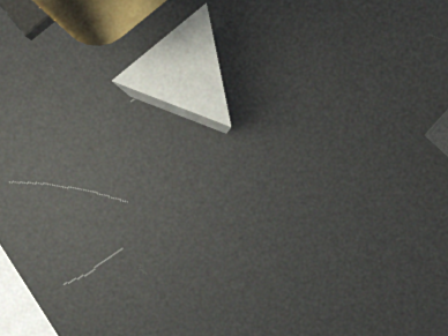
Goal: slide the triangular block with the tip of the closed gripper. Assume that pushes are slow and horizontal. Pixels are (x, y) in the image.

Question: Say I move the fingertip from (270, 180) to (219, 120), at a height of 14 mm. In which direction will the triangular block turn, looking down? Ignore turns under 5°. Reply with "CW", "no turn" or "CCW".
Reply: no turn
